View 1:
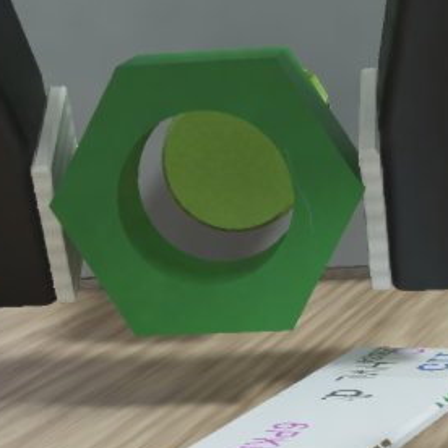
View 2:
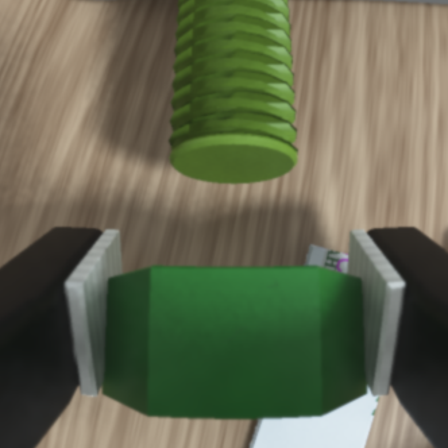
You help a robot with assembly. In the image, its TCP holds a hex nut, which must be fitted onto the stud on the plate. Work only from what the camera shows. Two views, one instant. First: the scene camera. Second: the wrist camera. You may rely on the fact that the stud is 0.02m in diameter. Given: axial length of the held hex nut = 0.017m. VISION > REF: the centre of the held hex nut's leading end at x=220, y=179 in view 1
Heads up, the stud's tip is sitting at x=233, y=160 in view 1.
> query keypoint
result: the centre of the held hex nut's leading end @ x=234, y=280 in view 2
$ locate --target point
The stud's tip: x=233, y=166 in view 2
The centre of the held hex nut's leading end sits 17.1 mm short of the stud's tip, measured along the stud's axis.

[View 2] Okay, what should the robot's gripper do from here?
It's lined up and straight, so guide it straight on.
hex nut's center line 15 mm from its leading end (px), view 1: x=206, y=196
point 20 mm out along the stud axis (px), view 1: x=216, y=181
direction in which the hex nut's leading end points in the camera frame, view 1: [0.18, -0.13, 0.98]
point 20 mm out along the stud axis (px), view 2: x=233, y=301
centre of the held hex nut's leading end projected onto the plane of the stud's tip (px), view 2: x=234, y=166
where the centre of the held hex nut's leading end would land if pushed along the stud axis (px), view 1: x=235, y=161
